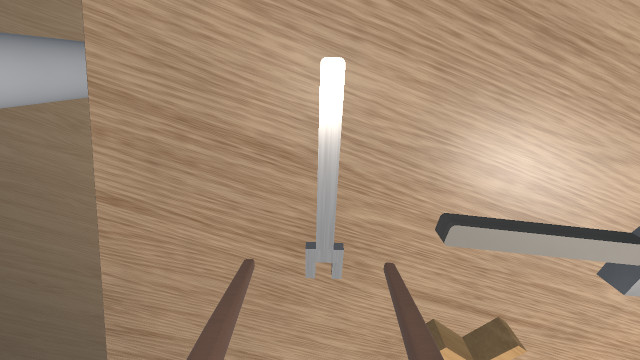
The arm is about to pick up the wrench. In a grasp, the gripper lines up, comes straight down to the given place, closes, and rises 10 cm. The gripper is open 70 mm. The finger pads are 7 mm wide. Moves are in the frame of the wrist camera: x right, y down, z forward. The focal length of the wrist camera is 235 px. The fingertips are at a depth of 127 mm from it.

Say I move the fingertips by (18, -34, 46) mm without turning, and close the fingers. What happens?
It's held firmly, and lifts cleanly.

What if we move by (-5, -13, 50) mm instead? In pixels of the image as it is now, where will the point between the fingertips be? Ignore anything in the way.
(312, 224)
